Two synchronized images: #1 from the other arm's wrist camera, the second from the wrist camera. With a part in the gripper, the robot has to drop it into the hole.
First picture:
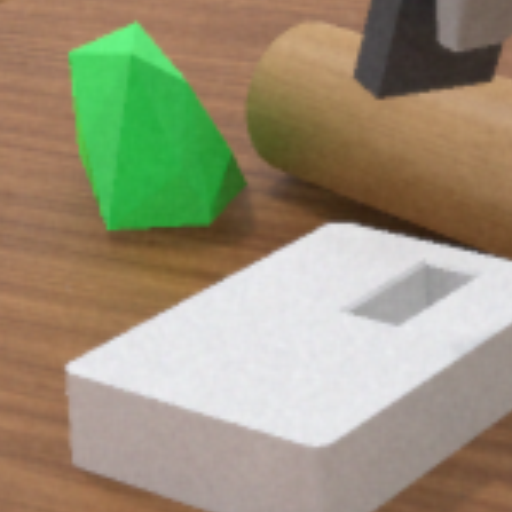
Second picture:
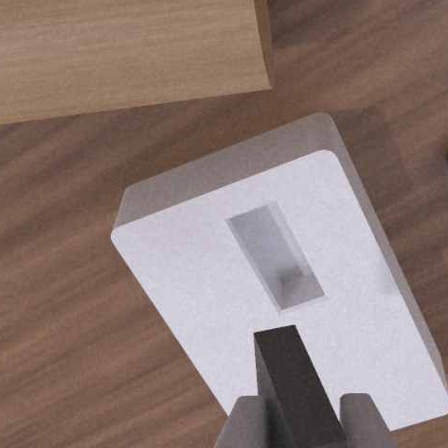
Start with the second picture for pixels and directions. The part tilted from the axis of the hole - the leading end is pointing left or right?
Left
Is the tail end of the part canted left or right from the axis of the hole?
Right
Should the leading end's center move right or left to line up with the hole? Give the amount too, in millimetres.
Right, 0.3 mm
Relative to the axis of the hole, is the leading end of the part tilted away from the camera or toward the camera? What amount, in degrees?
Away, 4°
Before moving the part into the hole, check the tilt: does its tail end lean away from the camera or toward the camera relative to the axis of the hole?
Toward
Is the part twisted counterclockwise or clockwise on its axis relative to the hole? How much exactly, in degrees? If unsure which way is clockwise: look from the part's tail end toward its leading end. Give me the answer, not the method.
Clockwise, 22°
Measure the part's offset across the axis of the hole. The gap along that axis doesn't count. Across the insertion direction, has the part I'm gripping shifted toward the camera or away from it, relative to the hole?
It has shifted toward the camera.
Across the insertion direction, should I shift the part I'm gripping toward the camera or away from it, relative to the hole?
I should shift it away from the camera.
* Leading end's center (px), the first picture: (422, 83)
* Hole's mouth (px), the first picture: (412, 291)
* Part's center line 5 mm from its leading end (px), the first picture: (430, 52)
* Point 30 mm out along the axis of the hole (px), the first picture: (418, 104)
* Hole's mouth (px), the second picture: (278, 260)
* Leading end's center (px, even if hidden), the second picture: (276, 379)
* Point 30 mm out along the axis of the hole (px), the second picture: (278, 369)
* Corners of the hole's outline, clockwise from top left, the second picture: (229, 220), (276, 203), (325, 297), (281, 312)
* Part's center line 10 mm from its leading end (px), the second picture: (292, 422)
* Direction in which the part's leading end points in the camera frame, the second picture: [-0.25, -0.43, 0.87]
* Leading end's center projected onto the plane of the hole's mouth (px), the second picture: (277, 257)
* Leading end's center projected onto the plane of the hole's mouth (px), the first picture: (415, 289)
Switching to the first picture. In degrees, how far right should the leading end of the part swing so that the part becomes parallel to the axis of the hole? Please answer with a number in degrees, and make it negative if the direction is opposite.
12
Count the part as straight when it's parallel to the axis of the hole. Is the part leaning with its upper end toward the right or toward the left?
Its upper end is leaning toward the right.
